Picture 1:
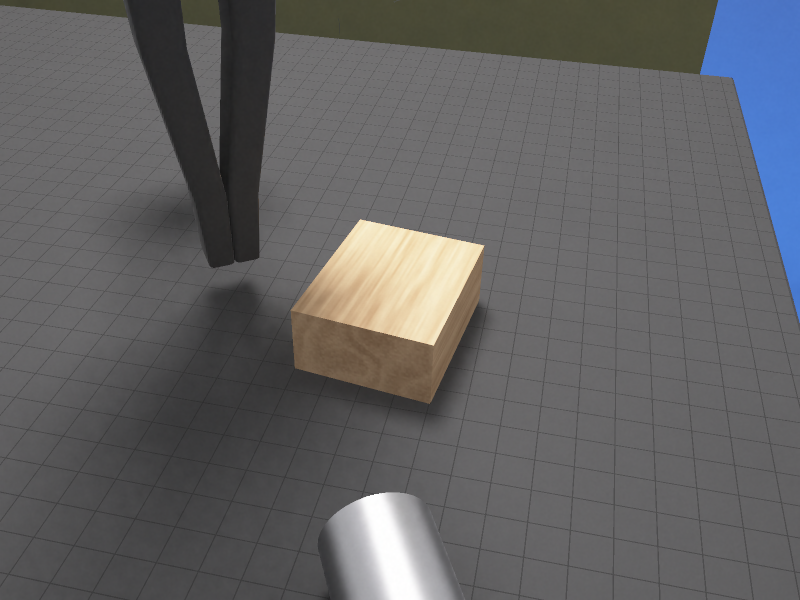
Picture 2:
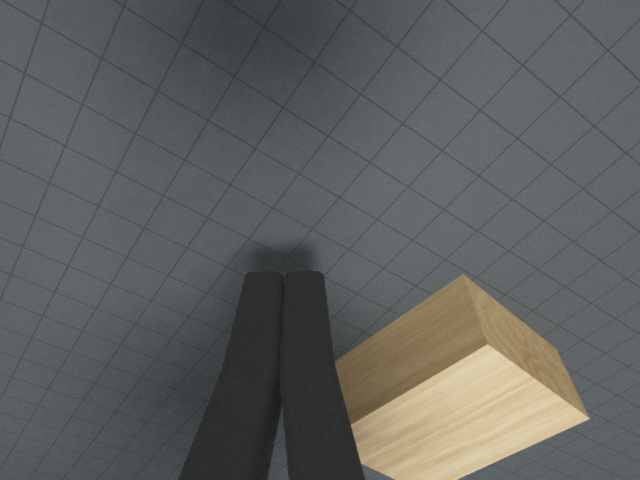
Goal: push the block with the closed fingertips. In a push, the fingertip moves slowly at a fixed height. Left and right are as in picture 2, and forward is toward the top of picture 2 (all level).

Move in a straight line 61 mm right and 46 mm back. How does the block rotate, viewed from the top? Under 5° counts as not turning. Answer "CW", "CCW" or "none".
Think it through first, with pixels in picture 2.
The push goes from [285, 297] to [483, 397].
In picture 2, it goes mostly right.
The center of mass is at [442, 394]. Projected to the push's height, it's at [445, 406].
The push's line passes above the center of mass.
Pushing right, above the center of mass, turns it clockwise.
Answer: CW
